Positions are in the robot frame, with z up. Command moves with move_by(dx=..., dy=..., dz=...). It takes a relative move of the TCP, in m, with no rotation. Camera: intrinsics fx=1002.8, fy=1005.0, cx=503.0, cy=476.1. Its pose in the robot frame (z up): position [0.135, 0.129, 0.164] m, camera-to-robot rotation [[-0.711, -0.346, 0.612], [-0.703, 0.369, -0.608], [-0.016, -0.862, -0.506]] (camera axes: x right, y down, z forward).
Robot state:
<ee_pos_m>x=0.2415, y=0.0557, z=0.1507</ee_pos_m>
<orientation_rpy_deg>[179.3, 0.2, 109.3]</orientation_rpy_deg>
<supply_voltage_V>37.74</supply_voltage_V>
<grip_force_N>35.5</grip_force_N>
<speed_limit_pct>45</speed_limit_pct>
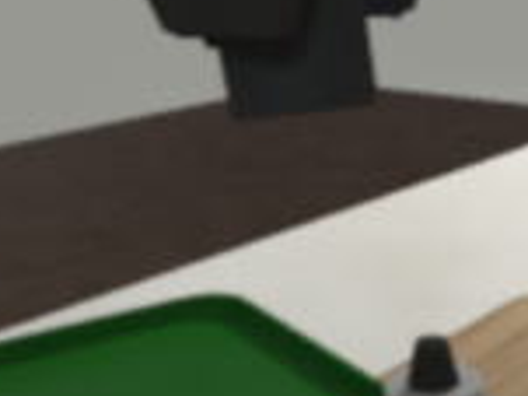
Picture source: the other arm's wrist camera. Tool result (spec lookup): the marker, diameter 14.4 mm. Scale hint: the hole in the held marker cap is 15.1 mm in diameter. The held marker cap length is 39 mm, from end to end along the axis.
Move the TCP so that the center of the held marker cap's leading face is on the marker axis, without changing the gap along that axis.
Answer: move_by(dx=-0.0145, dy=-0.0054, dz=0.0000)

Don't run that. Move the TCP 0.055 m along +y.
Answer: move_by(dx=0.0000, dy=0.0550, dz=0.0000)

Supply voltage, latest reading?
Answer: 37.74 V
